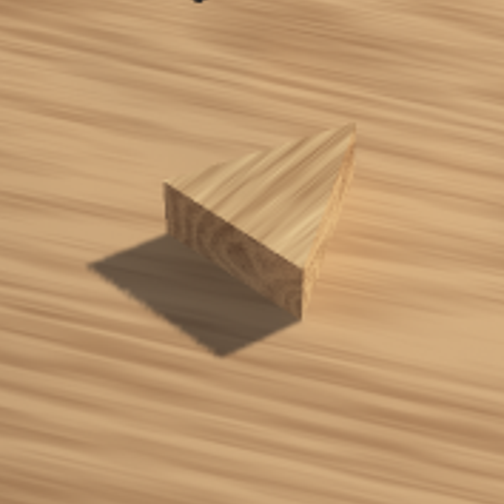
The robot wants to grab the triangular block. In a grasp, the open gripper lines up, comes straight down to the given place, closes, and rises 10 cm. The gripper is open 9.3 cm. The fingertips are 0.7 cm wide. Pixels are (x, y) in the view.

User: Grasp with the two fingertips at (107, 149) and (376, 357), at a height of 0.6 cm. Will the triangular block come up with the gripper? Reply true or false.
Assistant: true
